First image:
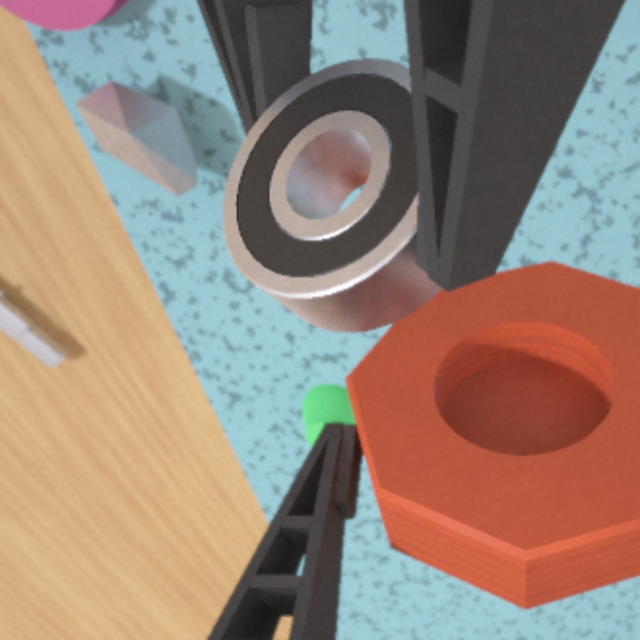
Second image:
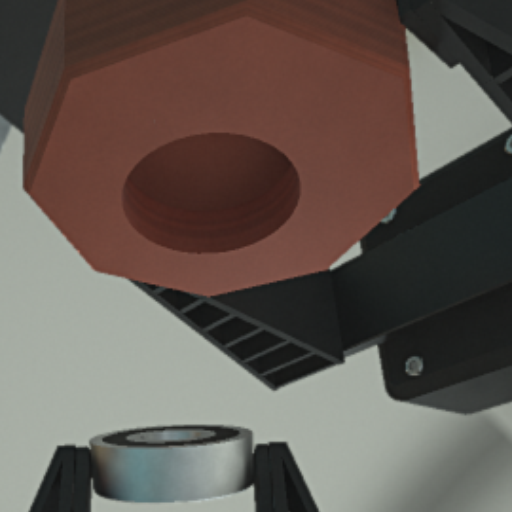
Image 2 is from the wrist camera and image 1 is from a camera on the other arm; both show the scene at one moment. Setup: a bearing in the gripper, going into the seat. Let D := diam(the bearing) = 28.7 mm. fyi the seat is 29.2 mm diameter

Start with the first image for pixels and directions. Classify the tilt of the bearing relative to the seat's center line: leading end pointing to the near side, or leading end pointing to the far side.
Far side
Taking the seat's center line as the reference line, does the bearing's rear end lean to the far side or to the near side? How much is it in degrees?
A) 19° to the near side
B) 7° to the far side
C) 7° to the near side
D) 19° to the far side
A
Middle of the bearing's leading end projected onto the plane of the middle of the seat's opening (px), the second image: (166, 262)
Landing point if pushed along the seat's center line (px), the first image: (411, 412)
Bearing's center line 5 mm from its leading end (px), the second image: (172, 463)
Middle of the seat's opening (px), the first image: (524, 383)
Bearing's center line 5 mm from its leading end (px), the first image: (348, 195)
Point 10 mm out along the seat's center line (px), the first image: (523, 337)
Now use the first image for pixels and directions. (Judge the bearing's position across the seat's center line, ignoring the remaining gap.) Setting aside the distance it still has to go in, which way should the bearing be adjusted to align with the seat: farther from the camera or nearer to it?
Farther
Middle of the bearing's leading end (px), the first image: (372, 220)
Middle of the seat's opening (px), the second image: (210, 200)
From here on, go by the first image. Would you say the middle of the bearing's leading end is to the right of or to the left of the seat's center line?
Left
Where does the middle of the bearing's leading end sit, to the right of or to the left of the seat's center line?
Left
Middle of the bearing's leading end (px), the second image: (170, 435)
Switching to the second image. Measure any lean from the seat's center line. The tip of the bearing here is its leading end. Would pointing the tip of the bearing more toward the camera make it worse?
Yes
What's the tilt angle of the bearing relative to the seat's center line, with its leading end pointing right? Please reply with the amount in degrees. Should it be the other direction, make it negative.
-1
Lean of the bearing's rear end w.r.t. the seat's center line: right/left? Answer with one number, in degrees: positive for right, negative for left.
1
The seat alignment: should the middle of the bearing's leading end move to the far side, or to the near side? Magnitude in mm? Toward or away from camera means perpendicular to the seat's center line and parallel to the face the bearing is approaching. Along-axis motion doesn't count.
17 mm to the near side
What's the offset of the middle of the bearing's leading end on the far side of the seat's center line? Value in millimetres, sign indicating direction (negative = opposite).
17
